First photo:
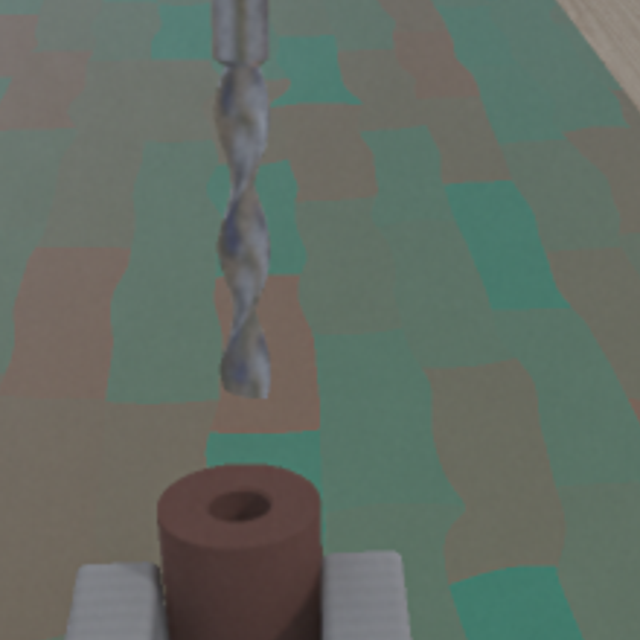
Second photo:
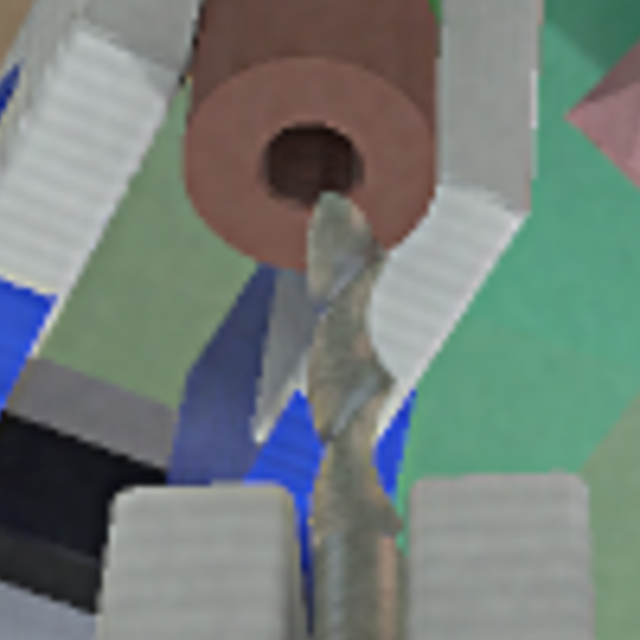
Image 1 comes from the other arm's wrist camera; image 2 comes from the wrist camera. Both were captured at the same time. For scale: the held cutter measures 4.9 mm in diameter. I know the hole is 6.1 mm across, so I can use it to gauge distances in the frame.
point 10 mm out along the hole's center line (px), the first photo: (233,413)
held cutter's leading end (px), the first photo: (245,392)
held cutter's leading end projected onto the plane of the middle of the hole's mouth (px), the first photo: (250,483)
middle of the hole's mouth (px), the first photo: (239,503)
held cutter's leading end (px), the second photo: (346,221)

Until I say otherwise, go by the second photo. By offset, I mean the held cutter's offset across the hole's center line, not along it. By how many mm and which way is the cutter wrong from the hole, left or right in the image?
2.4 mm right

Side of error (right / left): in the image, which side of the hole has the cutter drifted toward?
Right
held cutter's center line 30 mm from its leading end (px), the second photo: (356,544)
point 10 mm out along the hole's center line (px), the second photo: (304,258)
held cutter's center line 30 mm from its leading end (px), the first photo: (241,76)
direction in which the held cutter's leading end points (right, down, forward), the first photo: [-0.03, 0.88, 0.47]

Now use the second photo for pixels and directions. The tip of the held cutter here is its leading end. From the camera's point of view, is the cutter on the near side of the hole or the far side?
The near side.

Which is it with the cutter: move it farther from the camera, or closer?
Move it farther from the camera, 3.1 mm.
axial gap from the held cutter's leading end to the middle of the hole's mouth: 10.3 mm
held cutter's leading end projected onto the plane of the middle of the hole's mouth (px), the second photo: (351,128)

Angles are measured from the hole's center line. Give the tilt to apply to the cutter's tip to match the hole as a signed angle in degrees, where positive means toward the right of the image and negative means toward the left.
+3°

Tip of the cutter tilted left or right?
Left
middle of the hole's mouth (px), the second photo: (310,167)
